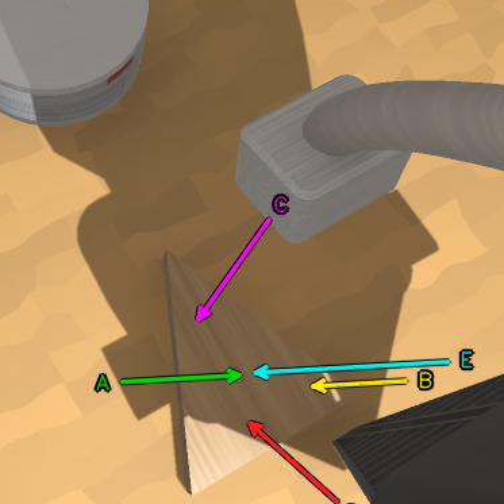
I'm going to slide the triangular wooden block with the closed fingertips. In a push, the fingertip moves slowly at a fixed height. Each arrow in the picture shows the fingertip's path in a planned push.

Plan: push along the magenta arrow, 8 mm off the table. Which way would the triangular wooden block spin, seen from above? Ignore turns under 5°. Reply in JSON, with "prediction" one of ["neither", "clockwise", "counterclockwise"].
{"prediction": "counterclockwise"}
